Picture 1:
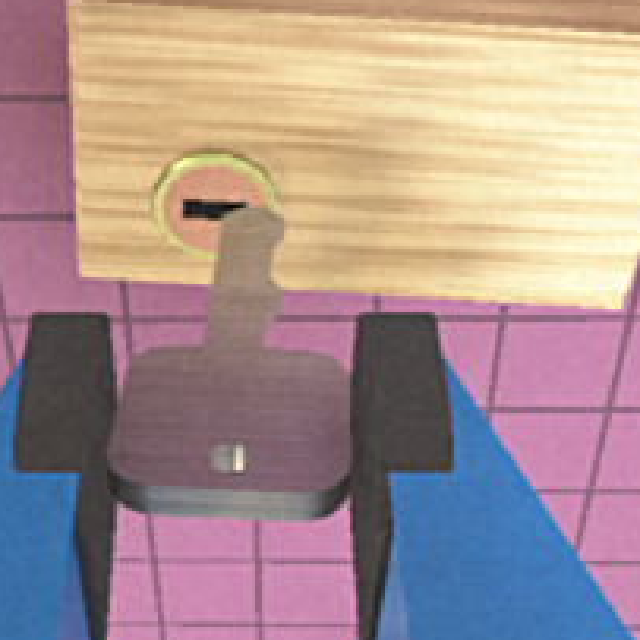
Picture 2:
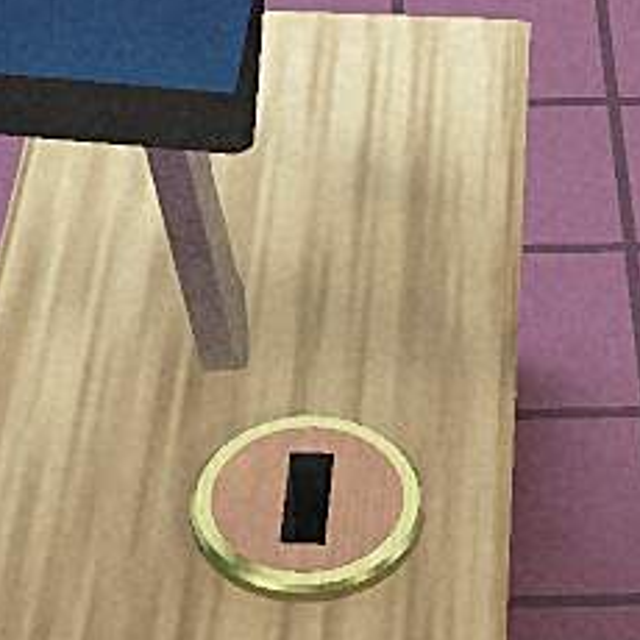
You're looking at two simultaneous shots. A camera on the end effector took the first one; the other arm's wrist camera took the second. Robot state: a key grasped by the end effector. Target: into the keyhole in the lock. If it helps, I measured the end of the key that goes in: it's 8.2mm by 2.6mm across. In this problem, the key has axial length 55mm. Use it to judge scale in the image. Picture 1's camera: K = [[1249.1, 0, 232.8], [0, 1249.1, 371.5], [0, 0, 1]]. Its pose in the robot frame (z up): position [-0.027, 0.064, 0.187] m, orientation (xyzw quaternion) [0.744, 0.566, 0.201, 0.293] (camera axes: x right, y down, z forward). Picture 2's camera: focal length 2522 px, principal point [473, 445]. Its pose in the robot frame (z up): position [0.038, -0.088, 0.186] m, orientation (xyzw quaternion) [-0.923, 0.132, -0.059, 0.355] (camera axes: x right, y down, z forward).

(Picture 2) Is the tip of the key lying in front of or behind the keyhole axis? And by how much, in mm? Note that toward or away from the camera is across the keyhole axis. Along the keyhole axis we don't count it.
Behind, 6.2 mm
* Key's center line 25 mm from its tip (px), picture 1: [244, 323]
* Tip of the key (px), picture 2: [231, 356]

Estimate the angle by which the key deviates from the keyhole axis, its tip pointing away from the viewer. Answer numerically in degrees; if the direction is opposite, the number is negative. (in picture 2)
+1
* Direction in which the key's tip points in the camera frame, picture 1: [0.07, -0.58, 0.81]
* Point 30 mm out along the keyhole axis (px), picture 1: [203, 354]
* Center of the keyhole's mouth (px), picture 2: [307, 497]
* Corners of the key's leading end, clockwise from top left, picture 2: [214, 344], [249, 342], [247, 367], [212, 370]
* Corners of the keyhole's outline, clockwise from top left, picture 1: [181, 197], [247, 201], [246, 222], [181, 218]
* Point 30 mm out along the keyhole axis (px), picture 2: [291, 191]
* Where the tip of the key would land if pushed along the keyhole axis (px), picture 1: [256, 177]
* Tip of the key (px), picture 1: [255, 215]

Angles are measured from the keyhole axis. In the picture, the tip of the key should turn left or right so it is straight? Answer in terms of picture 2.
left

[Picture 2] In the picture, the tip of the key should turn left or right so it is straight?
left
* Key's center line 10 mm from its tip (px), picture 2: [207, 258]

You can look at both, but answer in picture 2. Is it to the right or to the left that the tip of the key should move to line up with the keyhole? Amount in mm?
Right, 4.8 mm
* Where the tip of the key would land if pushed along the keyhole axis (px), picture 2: [237, 440]
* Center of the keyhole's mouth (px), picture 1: [214, 210]
